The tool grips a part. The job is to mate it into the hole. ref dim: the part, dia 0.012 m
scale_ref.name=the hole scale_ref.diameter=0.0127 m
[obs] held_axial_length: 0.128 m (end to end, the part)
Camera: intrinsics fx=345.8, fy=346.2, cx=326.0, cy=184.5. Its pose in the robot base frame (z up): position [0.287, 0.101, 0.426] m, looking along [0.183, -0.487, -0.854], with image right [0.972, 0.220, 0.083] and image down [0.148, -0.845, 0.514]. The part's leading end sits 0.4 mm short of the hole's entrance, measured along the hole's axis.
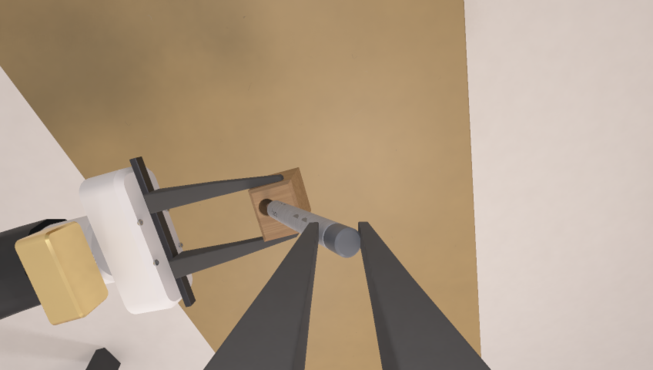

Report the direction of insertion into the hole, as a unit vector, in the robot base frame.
[0.17, -0.30, -0.94]
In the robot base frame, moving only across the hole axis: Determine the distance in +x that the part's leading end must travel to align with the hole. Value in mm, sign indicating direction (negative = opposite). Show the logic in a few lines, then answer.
Move right ≈ 0.0 mm, along [0.97, 0.23, 0.10]
Move down in the image ≈ 1.8 mm, along [0.18, -0.92, 0.33]
x: 0.0 × 0.97 + 1.8 × 0.18 = 0.3 mm
So: 0.3
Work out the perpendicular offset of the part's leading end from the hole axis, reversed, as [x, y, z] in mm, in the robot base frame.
[0.3, -1.7, 0.6]
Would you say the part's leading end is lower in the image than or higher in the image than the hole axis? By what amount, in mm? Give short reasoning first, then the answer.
Leading end at (266, 205), hole at (267, 207)
Gap along the axis ≈ 0.4 mm
Pushed straight in, it lands at (267, 204)
Its miss has a component of 2.4 px up in the image
Scale that way ≈ 1.33 px/mm
Offset = 2.4 / 1.33 = 1.8 mm
So: Higher, 1.8 mm
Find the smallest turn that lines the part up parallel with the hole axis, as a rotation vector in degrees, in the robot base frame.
[11, -22, 9]
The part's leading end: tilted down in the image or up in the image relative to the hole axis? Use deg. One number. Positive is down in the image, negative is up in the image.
7
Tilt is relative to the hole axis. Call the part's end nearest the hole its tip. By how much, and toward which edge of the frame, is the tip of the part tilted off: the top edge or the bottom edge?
7° toward the bottom edge
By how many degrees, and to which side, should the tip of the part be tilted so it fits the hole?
25° to the right
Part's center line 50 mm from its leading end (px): (288, 214)
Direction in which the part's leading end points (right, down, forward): [-0.41, -0.06, 0.91]
